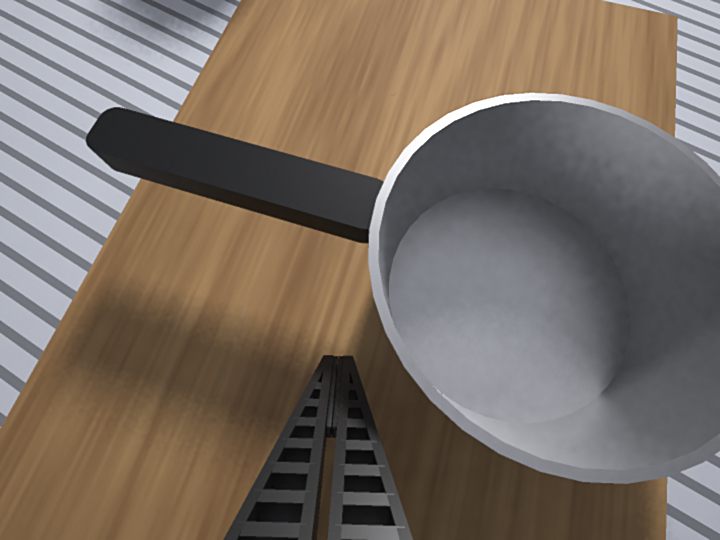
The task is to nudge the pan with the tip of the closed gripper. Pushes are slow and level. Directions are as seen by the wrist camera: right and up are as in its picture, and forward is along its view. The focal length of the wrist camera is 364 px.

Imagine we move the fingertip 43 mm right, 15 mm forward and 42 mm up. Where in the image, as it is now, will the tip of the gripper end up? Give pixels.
(428, 265)

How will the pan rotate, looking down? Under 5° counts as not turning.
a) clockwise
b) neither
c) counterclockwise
a

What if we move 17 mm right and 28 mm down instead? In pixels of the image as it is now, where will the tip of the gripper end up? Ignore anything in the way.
(378, 425)

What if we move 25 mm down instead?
(338, 416)
